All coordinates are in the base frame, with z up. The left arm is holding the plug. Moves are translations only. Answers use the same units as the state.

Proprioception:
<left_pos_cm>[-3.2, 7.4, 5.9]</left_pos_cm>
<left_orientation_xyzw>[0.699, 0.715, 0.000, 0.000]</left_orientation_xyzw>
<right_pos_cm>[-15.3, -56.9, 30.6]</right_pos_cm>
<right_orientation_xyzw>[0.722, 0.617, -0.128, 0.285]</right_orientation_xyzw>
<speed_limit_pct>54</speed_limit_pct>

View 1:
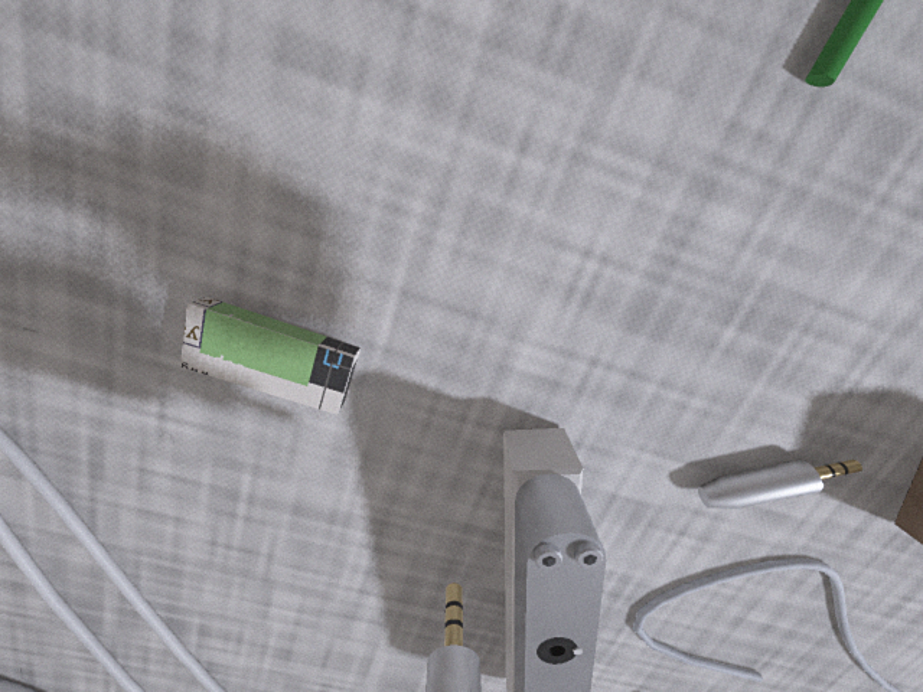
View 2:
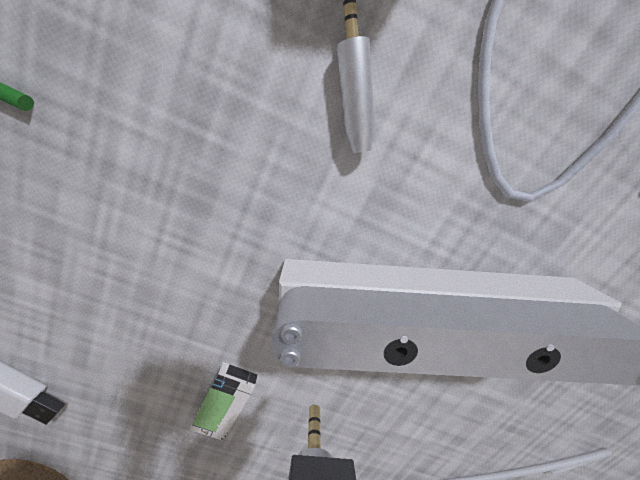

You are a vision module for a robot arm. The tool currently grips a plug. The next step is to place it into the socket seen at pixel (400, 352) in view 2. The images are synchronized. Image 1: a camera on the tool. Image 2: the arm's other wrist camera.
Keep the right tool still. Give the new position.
[-15.3, -56.9, 30.6]
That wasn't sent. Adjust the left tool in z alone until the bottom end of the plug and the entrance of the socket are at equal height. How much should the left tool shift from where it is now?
[0.0, 0.0, 0.0]
